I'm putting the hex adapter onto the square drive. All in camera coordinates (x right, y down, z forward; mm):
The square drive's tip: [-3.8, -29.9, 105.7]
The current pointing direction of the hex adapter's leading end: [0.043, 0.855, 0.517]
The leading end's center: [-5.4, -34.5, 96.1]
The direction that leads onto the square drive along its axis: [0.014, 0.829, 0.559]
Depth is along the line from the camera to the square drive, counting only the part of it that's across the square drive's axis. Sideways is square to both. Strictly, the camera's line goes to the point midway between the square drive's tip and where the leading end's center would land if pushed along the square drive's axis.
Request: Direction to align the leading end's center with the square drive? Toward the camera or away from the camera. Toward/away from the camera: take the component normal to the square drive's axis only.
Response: away
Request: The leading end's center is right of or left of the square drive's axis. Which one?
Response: left
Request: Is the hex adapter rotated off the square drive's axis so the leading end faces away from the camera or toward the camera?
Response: toward
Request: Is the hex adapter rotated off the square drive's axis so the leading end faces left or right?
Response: right
